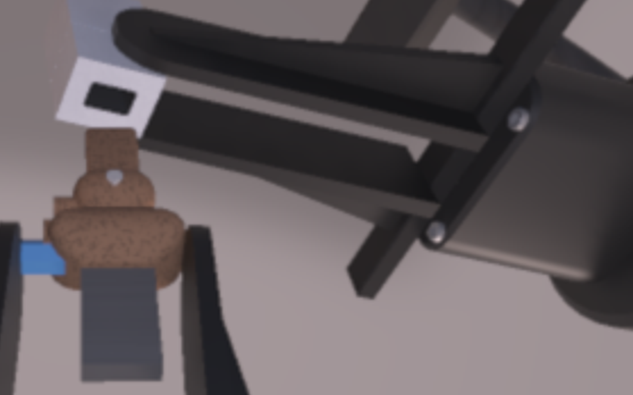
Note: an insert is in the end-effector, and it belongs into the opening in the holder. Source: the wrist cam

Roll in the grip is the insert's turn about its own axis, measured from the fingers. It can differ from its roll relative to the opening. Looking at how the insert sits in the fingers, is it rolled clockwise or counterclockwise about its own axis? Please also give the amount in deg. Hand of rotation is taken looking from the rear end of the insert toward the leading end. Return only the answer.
0°
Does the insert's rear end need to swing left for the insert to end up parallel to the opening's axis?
No
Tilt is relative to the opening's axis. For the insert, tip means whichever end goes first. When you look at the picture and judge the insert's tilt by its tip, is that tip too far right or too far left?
The tip is too far right.
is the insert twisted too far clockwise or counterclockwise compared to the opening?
counterclockwise
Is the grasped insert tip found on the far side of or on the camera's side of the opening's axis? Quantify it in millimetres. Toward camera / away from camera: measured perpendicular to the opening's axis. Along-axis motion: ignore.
Far side, 3.1 mm
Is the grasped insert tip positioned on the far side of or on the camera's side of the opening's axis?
Far side
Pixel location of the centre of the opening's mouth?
(110, 99)
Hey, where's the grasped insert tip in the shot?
(110, 139)
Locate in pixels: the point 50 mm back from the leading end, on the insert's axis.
(119, 317)
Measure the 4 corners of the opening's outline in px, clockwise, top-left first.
(91, 80), (139, 92), (128, 116), (81, 106)
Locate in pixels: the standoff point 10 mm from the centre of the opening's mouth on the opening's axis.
(116, 125)
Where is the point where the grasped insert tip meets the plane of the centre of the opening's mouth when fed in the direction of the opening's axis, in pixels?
(104, 113)
